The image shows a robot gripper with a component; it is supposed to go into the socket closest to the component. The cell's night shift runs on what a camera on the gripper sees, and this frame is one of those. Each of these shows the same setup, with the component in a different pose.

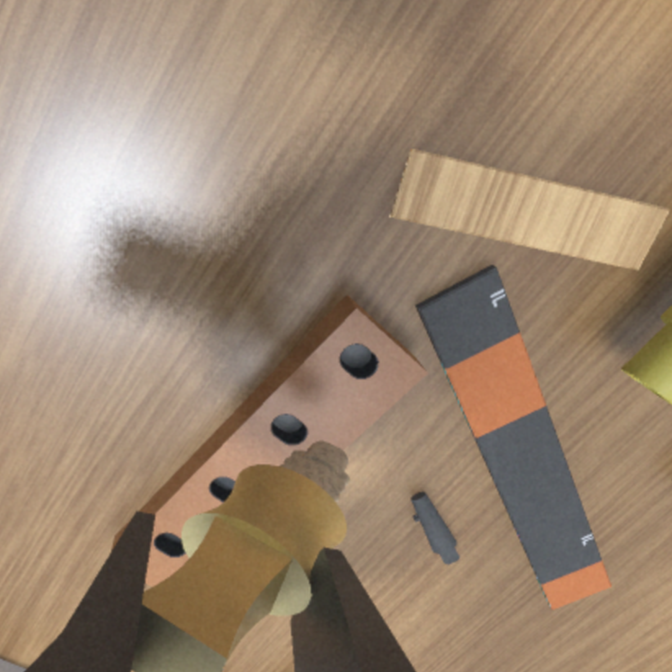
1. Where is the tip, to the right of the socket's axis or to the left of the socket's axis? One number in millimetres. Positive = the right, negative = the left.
9
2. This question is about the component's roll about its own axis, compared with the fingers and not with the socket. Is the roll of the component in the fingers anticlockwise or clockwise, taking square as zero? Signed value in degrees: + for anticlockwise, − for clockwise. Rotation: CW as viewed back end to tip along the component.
0
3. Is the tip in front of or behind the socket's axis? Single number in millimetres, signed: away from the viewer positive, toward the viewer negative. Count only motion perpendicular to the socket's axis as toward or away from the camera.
-3
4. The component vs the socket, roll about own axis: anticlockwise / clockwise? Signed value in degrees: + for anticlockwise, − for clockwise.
25
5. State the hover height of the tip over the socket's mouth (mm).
23

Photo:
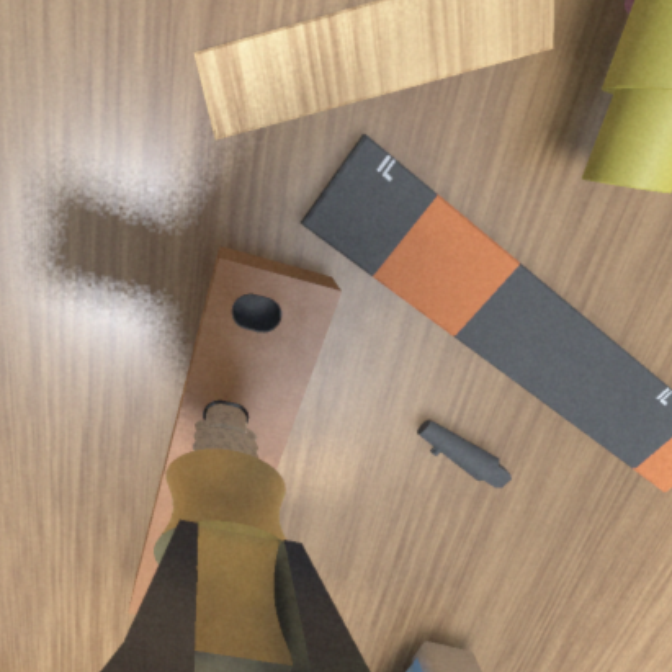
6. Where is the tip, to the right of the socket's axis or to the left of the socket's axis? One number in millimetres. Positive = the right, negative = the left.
0
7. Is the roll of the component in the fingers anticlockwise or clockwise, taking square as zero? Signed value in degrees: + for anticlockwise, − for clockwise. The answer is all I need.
0
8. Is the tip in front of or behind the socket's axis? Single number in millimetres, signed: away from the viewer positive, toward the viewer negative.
0
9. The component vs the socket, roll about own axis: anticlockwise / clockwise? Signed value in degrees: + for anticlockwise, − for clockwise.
0
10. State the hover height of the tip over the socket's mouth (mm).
0

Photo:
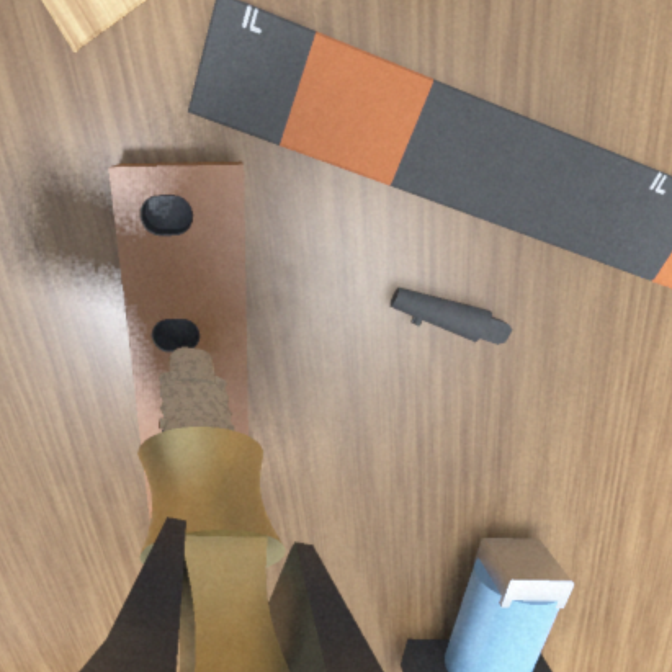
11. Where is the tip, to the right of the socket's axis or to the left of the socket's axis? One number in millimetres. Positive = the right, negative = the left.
5
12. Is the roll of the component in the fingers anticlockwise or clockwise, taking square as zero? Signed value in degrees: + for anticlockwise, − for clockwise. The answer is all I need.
-2
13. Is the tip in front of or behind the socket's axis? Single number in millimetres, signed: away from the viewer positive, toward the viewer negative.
2
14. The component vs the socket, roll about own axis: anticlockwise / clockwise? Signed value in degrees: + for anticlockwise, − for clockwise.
-17
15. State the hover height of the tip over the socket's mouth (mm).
9

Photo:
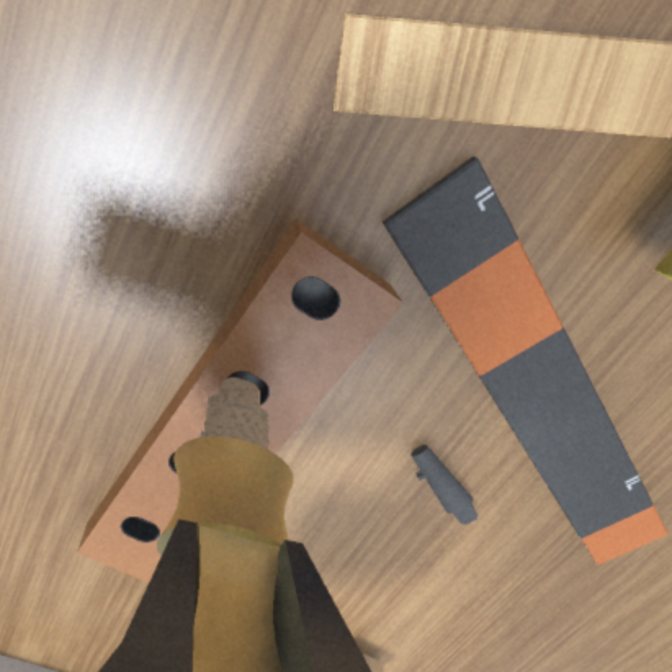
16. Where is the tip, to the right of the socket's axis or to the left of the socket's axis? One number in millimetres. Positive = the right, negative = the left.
-2
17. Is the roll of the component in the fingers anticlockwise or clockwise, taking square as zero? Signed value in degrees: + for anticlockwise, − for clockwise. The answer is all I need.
-5
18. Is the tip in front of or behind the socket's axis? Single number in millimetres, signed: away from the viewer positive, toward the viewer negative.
0
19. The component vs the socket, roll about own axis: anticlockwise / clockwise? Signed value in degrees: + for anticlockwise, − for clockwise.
12
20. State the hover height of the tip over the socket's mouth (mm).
1

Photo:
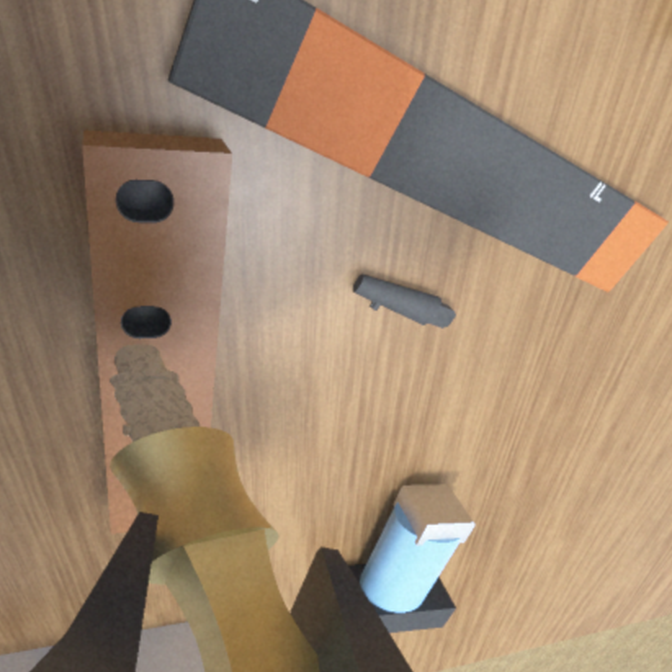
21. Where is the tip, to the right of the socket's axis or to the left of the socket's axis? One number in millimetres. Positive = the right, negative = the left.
-3
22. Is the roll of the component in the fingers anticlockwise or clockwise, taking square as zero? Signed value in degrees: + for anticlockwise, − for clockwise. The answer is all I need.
-4
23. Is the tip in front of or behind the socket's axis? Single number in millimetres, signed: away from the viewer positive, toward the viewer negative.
3
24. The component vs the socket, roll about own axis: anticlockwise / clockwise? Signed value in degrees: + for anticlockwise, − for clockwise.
-11
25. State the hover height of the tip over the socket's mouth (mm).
10

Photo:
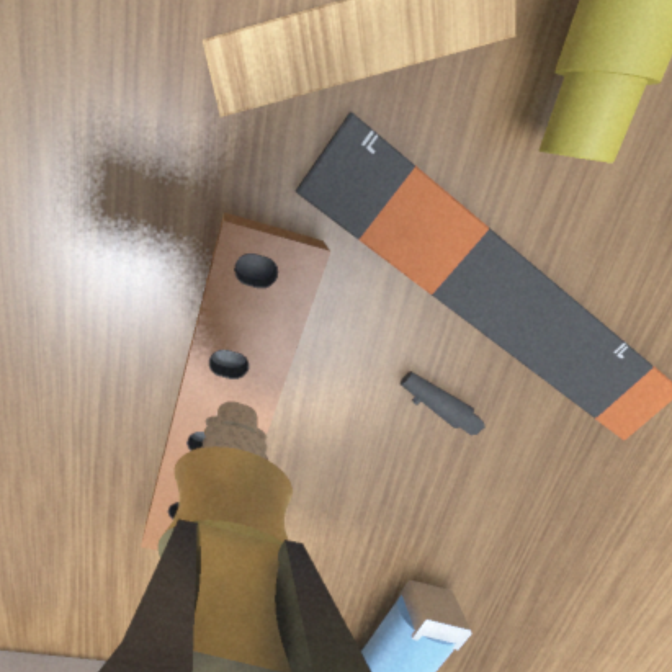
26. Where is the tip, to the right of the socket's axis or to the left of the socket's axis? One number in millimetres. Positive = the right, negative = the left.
2
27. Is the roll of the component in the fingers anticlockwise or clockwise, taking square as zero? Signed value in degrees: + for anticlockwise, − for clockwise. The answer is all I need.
-4
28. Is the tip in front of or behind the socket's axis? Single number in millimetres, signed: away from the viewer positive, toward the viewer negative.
3
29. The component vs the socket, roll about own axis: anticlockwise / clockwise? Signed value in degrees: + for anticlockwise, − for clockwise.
-4
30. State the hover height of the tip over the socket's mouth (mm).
24

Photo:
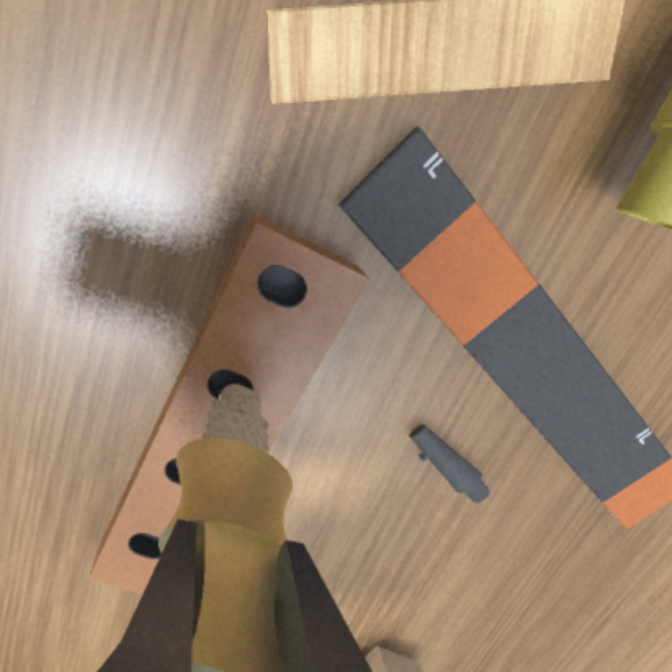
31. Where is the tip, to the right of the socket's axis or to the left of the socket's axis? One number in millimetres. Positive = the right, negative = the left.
3
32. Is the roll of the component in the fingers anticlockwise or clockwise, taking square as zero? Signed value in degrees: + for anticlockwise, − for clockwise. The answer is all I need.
-11
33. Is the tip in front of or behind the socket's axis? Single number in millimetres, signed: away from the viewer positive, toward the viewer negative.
2
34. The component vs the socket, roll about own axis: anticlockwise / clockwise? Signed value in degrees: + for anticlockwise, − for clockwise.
-1
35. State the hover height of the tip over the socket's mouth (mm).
2

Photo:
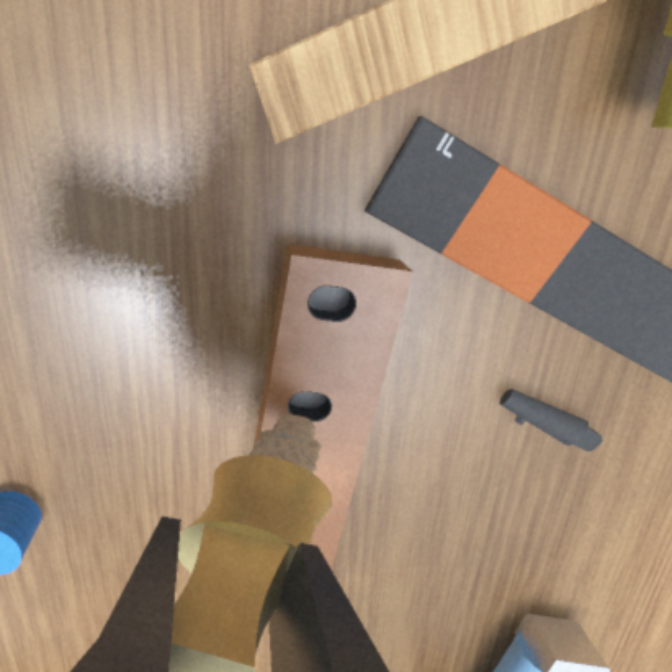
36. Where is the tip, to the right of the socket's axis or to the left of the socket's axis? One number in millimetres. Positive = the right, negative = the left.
-5
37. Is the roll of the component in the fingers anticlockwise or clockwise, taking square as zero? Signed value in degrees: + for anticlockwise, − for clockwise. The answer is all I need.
12
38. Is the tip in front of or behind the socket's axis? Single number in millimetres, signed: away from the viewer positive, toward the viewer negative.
1
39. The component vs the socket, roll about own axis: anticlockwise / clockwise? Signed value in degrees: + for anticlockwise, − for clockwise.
3
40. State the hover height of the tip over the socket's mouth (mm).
8
